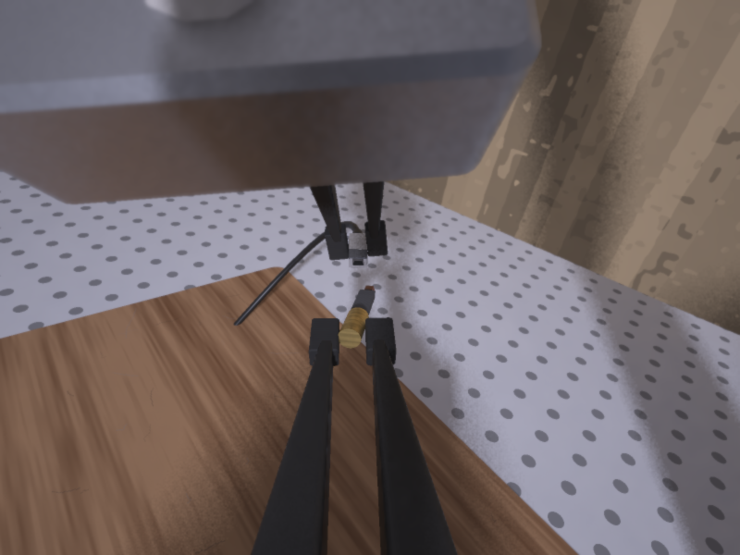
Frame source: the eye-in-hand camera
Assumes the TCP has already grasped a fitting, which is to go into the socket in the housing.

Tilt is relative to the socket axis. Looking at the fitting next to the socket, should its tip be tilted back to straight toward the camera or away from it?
Its tip should be tilted back toward the camera.
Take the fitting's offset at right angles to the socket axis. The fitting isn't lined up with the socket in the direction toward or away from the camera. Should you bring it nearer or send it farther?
Nearer
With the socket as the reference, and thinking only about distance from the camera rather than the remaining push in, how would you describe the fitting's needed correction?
Closer to the camera
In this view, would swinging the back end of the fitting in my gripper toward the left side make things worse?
Yes
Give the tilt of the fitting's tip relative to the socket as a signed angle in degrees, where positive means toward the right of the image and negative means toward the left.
+10.1°
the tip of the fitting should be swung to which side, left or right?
left
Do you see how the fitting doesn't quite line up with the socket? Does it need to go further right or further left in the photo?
It needs to go further left.
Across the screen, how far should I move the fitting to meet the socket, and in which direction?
5 mm to the left
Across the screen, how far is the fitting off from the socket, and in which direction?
5 mm to the right
